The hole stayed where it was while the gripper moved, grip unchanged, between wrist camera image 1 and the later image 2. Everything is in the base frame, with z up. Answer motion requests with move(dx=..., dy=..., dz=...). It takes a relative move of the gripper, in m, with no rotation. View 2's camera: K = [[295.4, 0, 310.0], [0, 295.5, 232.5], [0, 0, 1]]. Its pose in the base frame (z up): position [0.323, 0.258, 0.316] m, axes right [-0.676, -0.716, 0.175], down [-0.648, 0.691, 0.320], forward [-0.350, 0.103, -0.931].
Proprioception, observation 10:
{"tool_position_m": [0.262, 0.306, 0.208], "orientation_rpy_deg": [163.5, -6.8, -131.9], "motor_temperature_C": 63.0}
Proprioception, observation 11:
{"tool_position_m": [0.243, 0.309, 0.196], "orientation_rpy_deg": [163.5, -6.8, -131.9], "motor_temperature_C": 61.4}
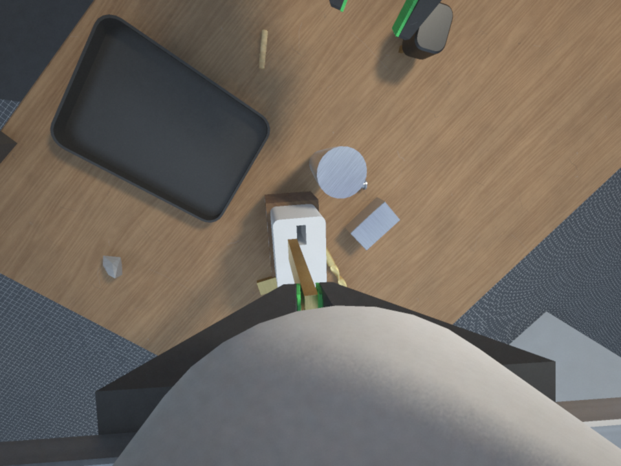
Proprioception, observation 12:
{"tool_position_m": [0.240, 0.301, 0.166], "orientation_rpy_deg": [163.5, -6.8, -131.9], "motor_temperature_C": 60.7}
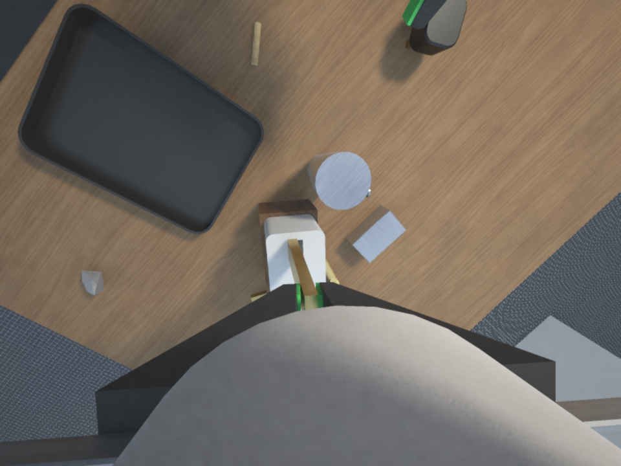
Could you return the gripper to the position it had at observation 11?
move(dx=0.003, dy=0.008, dz=0.030)
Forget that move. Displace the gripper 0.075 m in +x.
move(dx=0.075, dy=0.000, dz=0.000)
